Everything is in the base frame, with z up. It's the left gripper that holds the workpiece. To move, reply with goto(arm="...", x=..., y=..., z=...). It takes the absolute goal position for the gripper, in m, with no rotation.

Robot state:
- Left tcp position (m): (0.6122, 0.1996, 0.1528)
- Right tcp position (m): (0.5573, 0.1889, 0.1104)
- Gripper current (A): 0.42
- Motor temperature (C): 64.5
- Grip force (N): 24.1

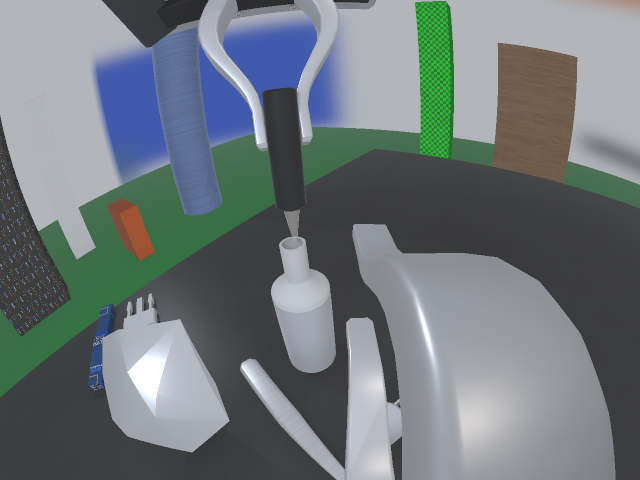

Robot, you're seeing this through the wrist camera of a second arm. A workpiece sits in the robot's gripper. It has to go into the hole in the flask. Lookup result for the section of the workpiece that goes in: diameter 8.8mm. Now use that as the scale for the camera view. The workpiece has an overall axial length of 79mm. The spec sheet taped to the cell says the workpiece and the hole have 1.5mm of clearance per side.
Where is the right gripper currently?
(0.5573, 0.1889, 0.1104)
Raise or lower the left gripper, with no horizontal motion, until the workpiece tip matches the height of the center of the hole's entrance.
goto(arm="left", x=0.6122, y=0.1996, z=0.1526)
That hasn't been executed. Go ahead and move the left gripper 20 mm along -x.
goto(arm="left", x=0.5922, y=0.1996, z=0.1528)
